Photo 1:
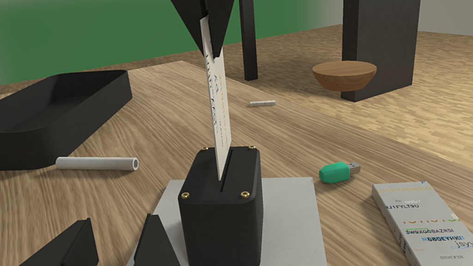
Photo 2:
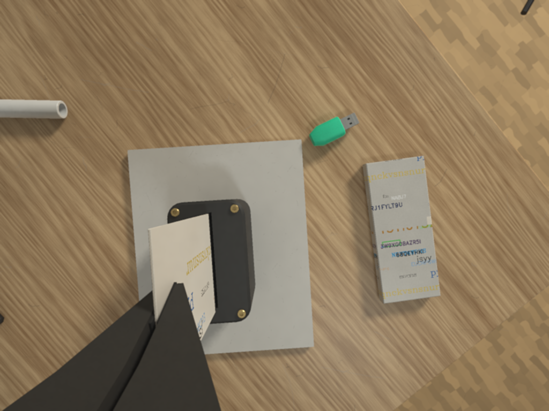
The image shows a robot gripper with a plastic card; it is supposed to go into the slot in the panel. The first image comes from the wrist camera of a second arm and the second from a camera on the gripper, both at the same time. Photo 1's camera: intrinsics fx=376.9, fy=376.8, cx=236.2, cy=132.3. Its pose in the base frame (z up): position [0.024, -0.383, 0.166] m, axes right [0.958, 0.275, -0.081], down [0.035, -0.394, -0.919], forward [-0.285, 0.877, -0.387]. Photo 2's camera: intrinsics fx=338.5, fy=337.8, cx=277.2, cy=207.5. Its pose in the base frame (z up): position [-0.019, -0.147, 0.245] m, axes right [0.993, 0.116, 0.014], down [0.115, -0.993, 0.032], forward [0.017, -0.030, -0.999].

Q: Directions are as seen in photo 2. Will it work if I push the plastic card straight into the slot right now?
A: Yes. It's lined up and straight, so push it straight in.
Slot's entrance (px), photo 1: x=226, y=168
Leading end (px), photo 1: x=225, y=158
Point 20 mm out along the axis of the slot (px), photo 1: x=223, y=139
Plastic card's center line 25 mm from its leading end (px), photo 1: x=221, y=120
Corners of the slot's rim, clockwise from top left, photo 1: x=230, y=150, x=232, y=150, x=222, y=191, x=219, y=191
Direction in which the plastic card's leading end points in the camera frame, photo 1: [0.08, 0.92, 0.39]
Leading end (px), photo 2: x=211, y=263
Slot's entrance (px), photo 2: x=213, y=260
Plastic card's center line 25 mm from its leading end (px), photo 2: x=201, y=273
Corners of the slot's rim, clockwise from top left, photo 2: x=208, y=213, x=211, y=213, x=218, y=306, x=215, y=306
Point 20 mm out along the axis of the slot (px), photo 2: x=206, y=267
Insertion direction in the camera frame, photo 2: [-0.01, -0.03, 1.00]
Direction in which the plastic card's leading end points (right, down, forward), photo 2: [-0.01, -0.03, 1.00]
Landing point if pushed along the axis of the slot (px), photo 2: x=213, y=260
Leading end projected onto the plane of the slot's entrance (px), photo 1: x=226, y=168
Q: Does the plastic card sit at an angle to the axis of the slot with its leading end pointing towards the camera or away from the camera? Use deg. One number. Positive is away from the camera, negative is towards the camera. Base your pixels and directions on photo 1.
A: 0.0
